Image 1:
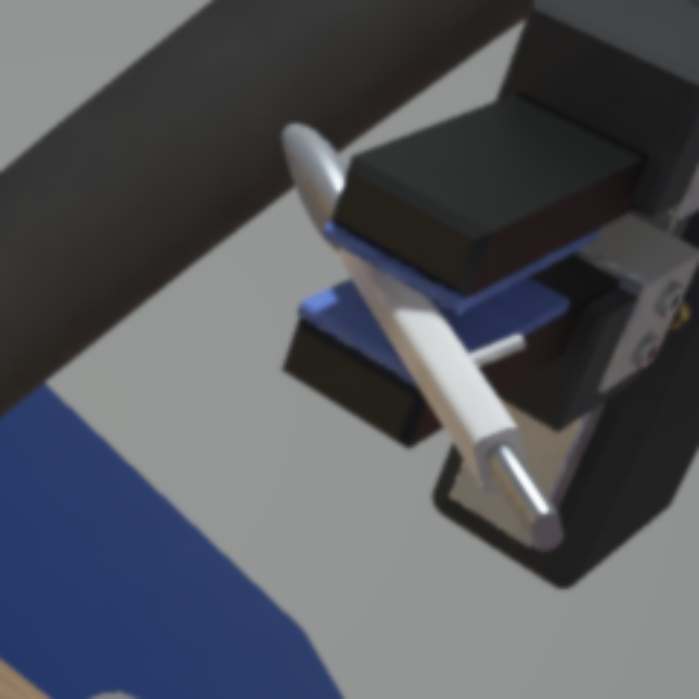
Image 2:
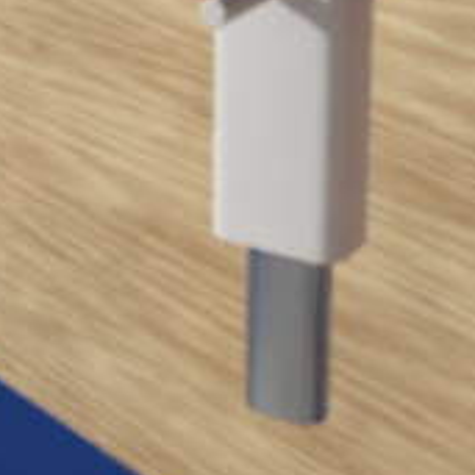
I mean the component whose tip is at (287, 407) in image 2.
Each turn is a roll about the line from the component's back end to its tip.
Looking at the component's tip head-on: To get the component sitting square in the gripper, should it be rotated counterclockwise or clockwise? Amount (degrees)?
clockwise, 31.3°
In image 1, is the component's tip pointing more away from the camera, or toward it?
toward
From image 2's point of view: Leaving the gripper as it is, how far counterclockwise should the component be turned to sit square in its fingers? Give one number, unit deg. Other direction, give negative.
+31.3
